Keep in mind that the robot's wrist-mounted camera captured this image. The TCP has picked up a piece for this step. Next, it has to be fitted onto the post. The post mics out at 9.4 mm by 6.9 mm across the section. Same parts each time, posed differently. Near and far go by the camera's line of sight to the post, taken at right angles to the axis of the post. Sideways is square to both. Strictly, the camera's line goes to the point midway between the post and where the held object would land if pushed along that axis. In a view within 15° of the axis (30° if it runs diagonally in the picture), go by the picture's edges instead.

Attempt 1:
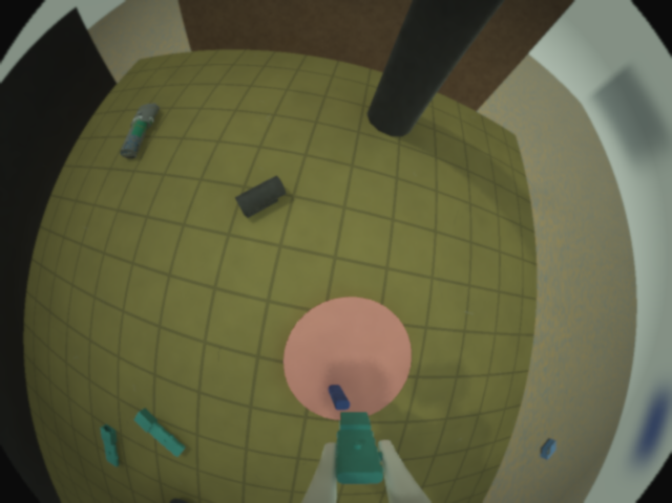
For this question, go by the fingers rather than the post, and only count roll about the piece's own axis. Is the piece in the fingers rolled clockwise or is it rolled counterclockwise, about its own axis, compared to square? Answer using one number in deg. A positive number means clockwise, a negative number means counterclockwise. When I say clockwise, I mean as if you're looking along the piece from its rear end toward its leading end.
4
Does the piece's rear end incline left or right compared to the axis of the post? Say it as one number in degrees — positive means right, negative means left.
-9
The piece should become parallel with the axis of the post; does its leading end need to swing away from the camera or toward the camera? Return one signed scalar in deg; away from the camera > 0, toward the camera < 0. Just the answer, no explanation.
-5
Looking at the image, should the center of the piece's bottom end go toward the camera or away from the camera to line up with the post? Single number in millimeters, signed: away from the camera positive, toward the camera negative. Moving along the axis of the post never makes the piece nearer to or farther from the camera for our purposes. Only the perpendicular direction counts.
0
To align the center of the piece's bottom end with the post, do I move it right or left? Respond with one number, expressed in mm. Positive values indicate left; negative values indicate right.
1
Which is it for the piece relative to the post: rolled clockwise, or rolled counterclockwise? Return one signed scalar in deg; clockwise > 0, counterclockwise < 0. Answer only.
0
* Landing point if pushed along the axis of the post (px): (344, 404)

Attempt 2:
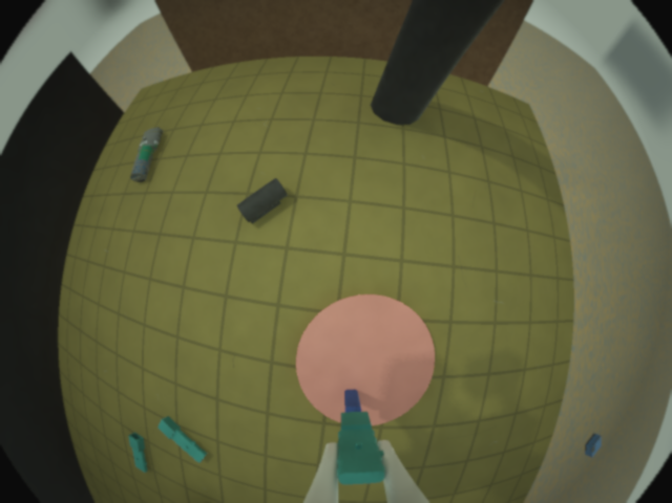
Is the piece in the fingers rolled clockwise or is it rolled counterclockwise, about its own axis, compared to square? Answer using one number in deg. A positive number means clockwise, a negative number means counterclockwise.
0
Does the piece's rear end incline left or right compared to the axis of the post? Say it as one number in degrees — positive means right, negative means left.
0
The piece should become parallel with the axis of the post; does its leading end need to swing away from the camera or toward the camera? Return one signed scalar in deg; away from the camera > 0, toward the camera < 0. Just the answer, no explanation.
0
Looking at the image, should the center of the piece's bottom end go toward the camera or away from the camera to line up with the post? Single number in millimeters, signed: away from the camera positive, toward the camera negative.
0
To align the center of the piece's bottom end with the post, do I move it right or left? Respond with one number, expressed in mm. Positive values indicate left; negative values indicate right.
0
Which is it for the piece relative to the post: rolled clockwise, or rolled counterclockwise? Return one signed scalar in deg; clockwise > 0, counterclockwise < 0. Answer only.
0
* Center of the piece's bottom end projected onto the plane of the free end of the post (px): (353, 412)

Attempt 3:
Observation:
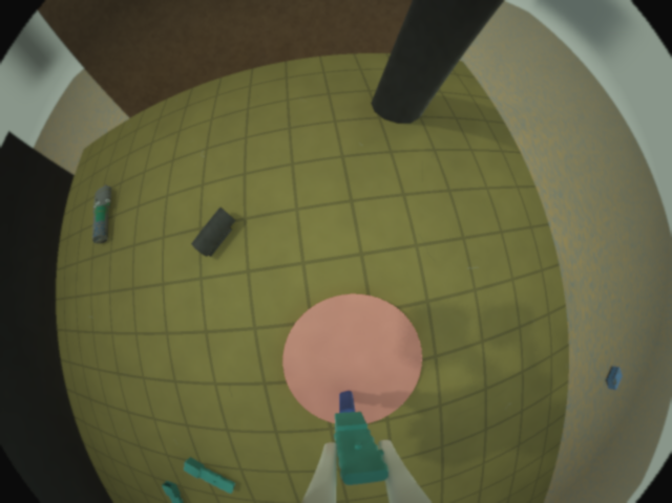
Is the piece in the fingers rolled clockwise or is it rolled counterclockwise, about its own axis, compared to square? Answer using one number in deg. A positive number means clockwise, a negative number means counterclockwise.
0
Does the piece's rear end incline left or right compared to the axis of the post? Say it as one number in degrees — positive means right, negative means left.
5
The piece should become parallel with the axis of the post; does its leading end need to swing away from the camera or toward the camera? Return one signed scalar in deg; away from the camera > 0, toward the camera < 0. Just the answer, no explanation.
-1
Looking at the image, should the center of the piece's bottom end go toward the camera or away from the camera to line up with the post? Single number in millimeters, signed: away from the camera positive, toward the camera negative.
2
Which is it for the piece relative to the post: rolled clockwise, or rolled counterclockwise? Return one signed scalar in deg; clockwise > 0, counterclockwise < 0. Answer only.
16
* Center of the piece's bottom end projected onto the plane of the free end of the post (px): (347, 411)

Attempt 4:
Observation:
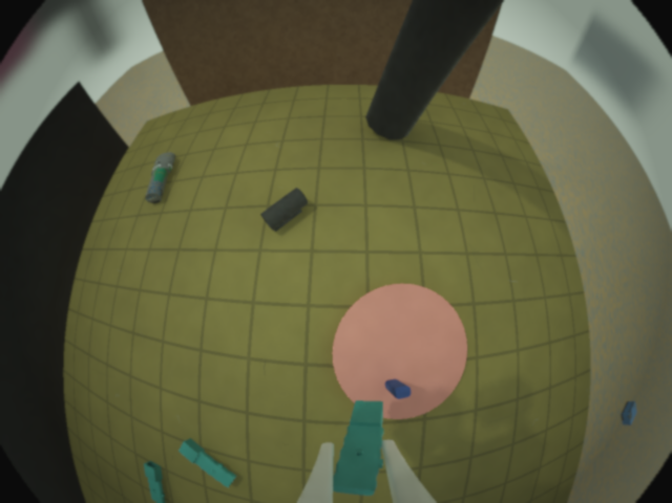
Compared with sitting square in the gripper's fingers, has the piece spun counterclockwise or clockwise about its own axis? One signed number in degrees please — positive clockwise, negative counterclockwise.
-3
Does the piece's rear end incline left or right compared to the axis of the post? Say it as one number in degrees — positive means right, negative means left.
-11
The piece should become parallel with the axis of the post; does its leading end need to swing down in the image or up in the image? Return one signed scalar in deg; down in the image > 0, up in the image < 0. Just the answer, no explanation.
29
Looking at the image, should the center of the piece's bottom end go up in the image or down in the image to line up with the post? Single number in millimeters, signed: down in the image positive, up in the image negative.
-5
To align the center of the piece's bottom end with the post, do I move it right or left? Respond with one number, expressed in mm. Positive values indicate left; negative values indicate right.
-19
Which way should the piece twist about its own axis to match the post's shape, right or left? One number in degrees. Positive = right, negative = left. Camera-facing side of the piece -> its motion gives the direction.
-5
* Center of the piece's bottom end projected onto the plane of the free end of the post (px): (368, 404)
